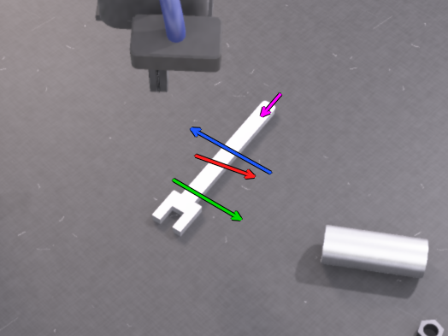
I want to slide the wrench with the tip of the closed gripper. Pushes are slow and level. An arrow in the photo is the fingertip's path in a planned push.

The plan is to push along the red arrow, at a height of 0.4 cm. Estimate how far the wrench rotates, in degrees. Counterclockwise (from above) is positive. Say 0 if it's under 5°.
-20
